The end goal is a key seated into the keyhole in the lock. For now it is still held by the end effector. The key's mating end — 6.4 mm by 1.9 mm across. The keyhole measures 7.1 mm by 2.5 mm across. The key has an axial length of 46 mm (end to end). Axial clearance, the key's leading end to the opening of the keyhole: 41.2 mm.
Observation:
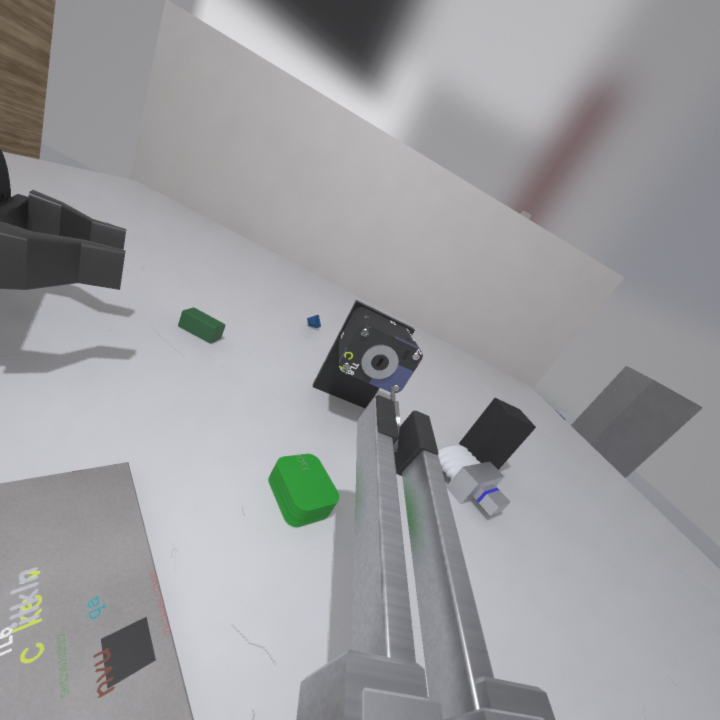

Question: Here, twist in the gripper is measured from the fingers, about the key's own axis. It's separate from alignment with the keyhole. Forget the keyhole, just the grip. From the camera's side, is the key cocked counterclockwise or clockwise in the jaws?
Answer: counterclockwise
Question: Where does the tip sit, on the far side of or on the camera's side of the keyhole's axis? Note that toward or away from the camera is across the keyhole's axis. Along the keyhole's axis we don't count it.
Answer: Camera's side
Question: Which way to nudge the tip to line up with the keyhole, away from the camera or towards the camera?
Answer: Away
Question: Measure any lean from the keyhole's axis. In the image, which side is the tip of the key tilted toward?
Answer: Right
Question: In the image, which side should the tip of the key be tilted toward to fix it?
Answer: Left
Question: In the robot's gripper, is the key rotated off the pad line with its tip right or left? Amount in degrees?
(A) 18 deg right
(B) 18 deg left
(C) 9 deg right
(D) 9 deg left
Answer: C
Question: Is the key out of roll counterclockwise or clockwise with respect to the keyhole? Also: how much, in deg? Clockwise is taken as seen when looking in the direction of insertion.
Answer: Unclear from this view: probably between 18 deg counterclockwise and 46 deg counterclockwise. A closer look or another angle would help.
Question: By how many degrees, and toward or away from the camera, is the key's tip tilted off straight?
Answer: 6 degrees, away from the camera.
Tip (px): [392, 389]
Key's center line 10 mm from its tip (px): [392, 397]
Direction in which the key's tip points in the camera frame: [0.08, -0.35, 0.93]
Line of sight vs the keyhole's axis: 27 deg
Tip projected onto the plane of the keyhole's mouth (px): [382, 358]
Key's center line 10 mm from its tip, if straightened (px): [395, 398]
